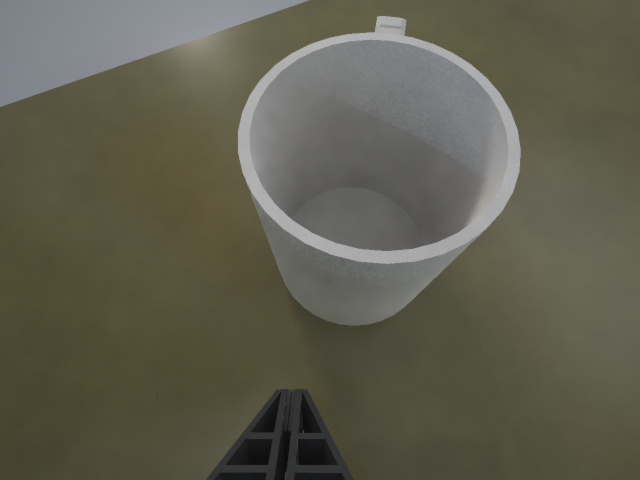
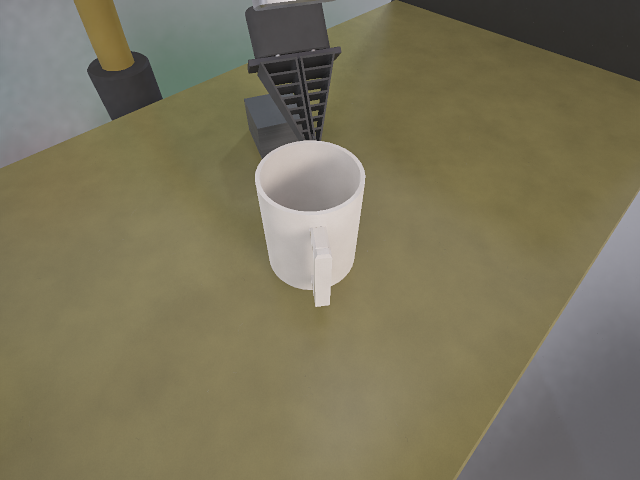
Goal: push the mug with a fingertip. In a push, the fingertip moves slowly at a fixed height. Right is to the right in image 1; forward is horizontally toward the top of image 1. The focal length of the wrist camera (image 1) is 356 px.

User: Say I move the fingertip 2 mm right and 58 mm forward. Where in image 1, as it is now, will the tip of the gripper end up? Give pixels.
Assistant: (303, 245)

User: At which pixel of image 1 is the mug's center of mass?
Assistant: (360, 204)

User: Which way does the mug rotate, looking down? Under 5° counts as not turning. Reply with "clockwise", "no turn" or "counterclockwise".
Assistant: clockwise
